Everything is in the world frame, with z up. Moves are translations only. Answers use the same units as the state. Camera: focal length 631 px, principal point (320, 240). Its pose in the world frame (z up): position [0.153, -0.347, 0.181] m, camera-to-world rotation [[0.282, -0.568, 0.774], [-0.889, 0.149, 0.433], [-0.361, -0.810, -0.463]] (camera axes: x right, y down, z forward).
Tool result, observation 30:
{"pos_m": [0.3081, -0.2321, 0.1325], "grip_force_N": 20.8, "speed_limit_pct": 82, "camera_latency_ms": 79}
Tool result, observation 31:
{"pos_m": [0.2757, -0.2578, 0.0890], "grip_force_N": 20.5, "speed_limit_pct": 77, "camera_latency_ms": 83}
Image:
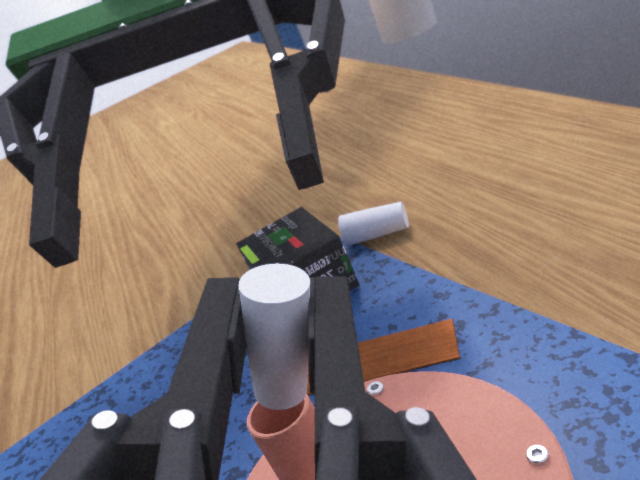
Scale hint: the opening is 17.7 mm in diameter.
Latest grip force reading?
20.5 N

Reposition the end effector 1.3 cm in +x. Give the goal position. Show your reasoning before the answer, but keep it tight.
Now at [0.2757, -0.2578, 0.0890]
Move by [0.0130, 0.0000, 0.0000]
x: 0.2757 + 0.0130 = 0.2887
y: -0.2578 + 0.0000 = -0.2578
z: 0.0890 + 0.0000 = 0.0890
=> [0.2887, -0.2578, 0.0890]
